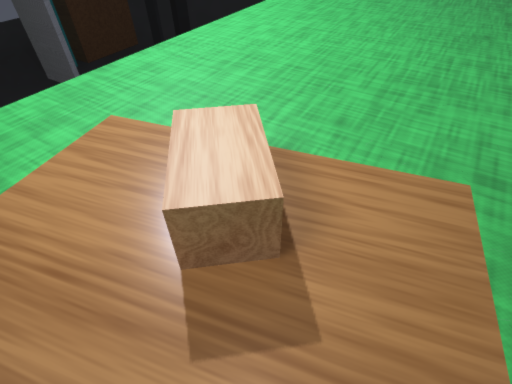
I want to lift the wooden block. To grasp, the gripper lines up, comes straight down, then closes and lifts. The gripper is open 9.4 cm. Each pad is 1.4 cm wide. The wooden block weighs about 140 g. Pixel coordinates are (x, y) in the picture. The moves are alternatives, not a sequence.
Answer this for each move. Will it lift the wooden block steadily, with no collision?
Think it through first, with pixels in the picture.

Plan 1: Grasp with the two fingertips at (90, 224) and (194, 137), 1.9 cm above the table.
Way in: clear.
The fingers overlap it by 2.7 cm from their tips.
They meet a corner or a slope.
That's too steep for friction to hold.
Answer: No

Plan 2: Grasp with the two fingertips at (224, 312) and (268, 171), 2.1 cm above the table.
Way in: a finger hits the wooden block at (258, 131).
Answer: No
